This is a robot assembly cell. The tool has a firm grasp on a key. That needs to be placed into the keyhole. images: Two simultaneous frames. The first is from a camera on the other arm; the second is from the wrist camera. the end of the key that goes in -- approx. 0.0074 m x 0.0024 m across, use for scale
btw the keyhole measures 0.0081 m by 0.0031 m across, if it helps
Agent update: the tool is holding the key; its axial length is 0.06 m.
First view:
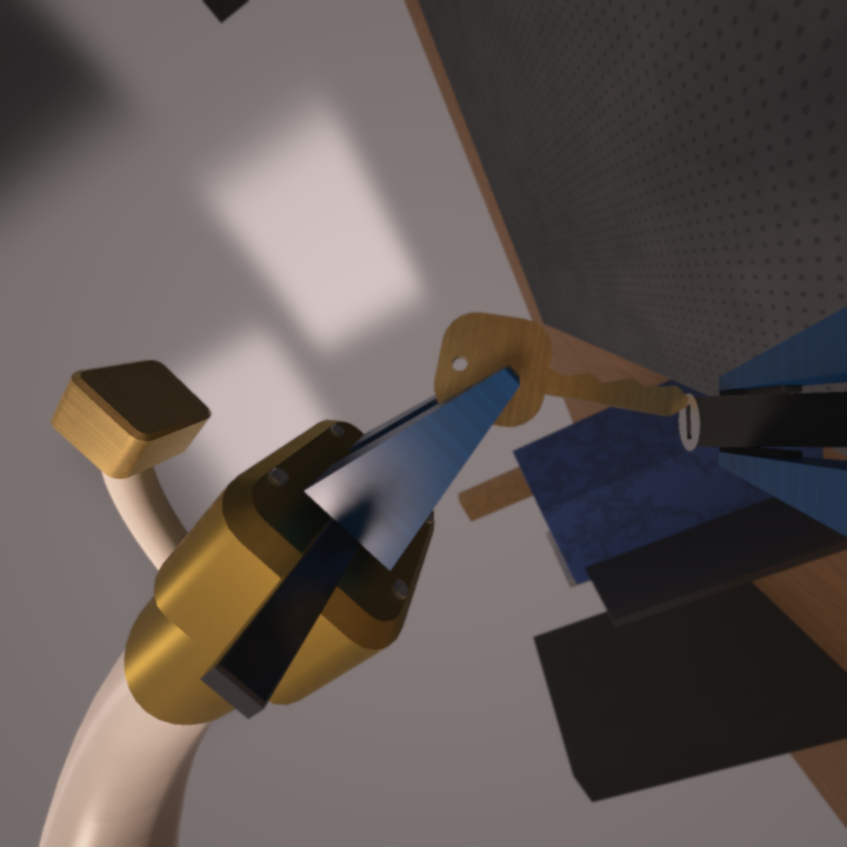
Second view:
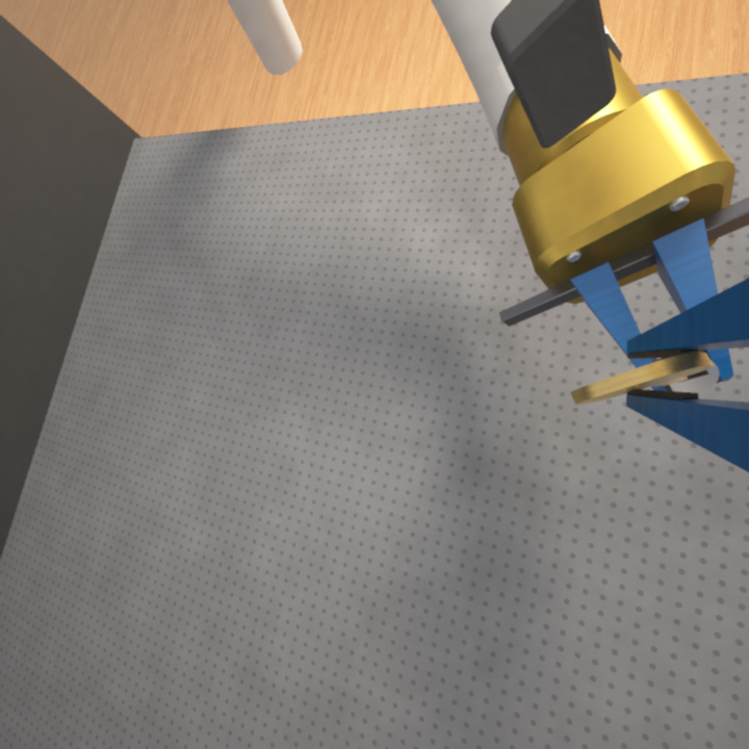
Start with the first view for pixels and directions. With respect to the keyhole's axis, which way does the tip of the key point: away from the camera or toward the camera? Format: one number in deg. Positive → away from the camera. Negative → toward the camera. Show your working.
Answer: If it were straight, the key would be seen about 74° from end-on
It's seen about 64° from end-on
Its tail end leans 74 - 64 = 10° toward the camera, so its tip points away from the camera
Answer: +10

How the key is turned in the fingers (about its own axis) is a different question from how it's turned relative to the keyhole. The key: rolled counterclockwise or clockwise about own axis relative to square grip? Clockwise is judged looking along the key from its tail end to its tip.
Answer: Counterclockwise

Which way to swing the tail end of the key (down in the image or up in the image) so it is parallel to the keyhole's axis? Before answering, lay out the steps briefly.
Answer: Tip at (684, 402)
50 mm back along its center line: (475, 367)
If it were straight, that would be at (476, 409)
The difference has a component of 39.0 px up in the image
At about 3.7 px/mm, that's 39.0 / 3.7 = 10.5 mm
Its tail end leans asin(10.5 / 50) = 12° that way, so its tip points down in the image
Answer: Down
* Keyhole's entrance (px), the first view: (688, 422)
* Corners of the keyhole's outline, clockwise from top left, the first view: (685, 405), (690, 404), (691, 439), (687, 439)
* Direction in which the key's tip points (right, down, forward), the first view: [0.97, 0.19, -0.15]
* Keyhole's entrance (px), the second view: (691, 374)
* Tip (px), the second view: (674, 379)
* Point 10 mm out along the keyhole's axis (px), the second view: (696, 378)
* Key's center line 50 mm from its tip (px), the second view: (632, 381)
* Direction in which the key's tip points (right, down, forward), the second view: [0.79, 0.00, 0.61]
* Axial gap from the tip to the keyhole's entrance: 0.6 mm
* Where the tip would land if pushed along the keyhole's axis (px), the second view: (674, 379)
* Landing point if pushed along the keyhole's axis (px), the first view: (687, 402)
